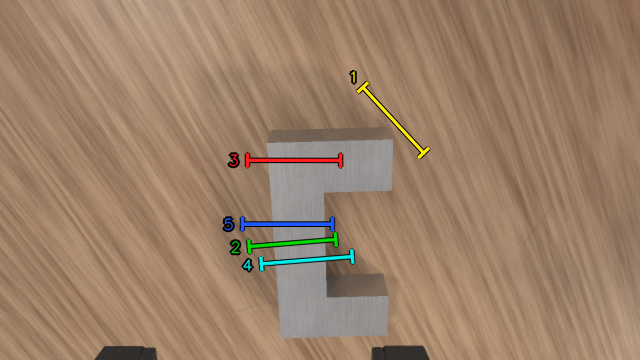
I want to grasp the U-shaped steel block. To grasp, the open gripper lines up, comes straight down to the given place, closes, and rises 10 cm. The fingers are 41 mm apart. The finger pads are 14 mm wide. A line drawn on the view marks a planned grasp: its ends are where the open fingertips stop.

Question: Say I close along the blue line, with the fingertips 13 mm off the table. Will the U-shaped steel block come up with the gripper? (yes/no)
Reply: yes
